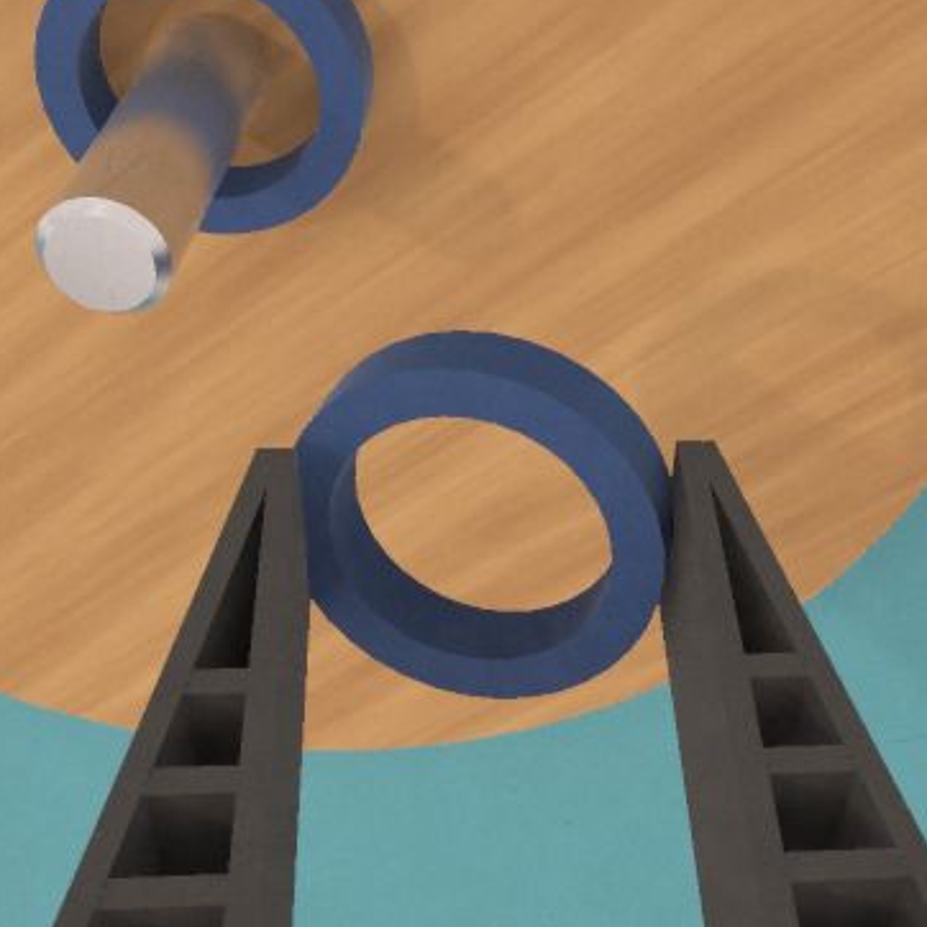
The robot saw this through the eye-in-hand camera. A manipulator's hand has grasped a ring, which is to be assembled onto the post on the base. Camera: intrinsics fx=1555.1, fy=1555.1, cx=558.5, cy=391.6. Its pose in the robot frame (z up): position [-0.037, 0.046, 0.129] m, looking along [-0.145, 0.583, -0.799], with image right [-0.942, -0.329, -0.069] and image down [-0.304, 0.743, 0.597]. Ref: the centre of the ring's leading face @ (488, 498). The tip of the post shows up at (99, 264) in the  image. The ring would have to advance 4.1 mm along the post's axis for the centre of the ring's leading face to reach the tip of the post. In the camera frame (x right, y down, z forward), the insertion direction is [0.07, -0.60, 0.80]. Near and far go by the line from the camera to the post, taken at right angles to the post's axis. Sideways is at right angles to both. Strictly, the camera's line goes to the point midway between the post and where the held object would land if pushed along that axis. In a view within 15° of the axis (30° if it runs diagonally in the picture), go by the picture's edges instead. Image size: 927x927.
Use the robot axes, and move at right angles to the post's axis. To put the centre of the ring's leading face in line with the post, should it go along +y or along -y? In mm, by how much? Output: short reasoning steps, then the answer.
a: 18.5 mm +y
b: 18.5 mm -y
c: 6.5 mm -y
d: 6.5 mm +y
Move right ≈ -31.9 mm, along [-1.00, 0.02, 0.00]
Move farther from the camera ≈ -5.9 mm, along [0.02, 1.00, 0.00]
y: -31.9 × 0.02 + -5.9 × 1.0 = -6.5 mm
Answer: c
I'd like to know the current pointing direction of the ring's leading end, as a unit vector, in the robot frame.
[-0.17, 0.07, -0.98]
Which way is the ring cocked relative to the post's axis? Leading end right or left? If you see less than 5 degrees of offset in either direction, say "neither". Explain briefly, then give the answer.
Leading end at (488, 498)
10 mm back along its center line: (452, 576)
If it were straight, that would be at (473, 592)
The difference has a component of 25.2 px left
At about 14.31 px/mm, that's 25.2 / 14.31 = 1.8 mm
Its back end leans asin(1.8 / 10) = 10° that way, so its leading end points right
Answer: Right
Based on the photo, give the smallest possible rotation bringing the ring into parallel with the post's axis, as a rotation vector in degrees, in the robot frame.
[-4, -10, 0]
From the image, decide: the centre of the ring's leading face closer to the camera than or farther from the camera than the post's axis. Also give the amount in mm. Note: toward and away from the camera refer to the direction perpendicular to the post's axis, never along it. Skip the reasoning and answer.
Farther, 5.9 mm
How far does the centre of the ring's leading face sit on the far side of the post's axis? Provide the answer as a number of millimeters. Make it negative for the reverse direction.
5.9
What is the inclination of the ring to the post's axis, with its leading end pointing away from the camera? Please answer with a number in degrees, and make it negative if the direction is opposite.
4
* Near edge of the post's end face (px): (110, 219)
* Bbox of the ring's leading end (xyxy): [309, 329, 676, 648]
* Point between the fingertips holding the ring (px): (486, 521)
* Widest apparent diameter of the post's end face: 117 px
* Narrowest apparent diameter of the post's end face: 88 px
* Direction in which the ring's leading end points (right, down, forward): [0.21, -0.48, 0.85]
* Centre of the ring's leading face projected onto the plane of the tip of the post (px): (494, 463)
